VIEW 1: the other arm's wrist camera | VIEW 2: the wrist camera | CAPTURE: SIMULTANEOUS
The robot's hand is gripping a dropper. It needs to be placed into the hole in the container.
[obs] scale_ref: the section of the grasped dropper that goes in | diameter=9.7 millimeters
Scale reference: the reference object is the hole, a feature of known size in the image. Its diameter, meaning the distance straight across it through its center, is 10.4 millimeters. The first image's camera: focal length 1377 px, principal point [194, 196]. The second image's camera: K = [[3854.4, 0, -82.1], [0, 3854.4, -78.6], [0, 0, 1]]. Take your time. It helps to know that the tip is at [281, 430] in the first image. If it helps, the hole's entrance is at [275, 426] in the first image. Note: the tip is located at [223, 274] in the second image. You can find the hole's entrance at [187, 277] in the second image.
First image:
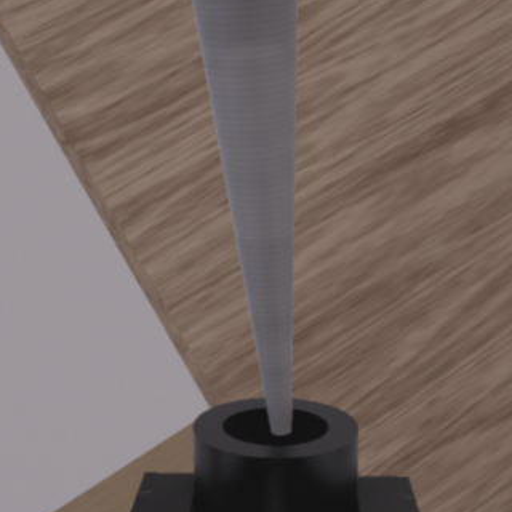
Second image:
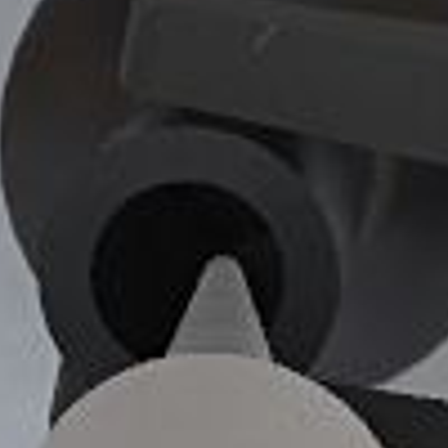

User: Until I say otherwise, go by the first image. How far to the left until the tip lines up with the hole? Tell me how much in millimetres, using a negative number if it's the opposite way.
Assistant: 0.6
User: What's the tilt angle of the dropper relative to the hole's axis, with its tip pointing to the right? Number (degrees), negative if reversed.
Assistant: 5
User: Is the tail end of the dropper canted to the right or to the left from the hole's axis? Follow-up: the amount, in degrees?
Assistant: Left, 5°
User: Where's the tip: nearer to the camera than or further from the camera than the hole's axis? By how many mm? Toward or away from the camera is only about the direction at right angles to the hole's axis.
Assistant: Nearer, 1.9 mm
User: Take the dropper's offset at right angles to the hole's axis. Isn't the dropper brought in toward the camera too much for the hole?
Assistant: Yes
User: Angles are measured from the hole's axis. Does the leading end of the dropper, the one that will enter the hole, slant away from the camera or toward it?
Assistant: away
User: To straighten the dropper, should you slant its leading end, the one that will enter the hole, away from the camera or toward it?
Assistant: toward
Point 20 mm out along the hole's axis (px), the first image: [275, 226]
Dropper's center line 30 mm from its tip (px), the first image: [255, 129]
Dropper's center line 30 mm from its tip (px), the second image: [215, 437]
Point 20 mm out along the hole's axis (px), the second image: [150, 341]
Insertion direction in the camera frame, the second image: [0.16, -0.06, 0.99]
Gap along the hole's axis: 0.3 mm
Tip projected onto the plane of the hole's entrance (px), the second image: [223, 274]
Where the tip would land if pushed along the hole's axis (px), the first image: [281, 433]
